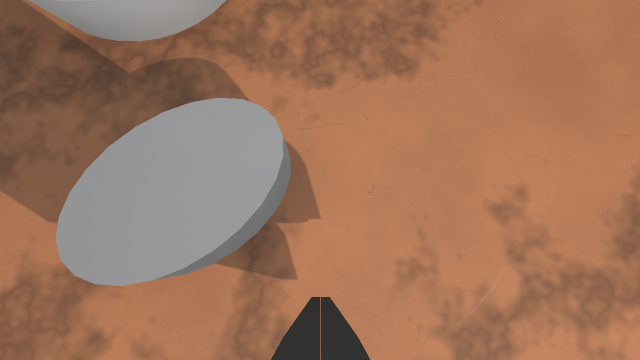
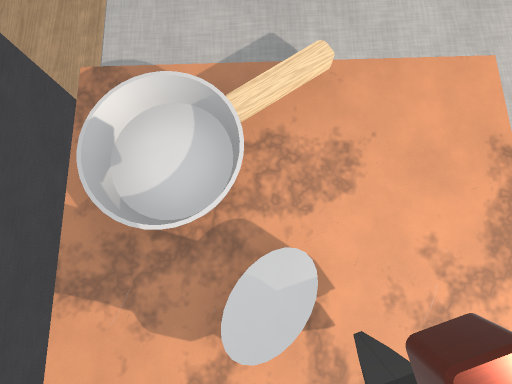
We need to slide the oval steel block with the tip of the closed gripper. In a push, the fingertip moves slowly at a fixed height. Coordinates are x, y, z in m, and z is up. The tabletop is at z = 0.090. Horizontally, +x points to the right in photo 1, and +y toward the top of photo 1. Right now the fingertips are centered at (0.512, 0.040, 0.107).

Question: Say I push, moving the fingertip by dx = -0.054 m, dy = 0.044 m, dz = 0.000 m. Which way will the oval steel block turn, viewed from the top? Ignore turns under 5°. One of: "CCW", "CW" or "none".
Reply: none
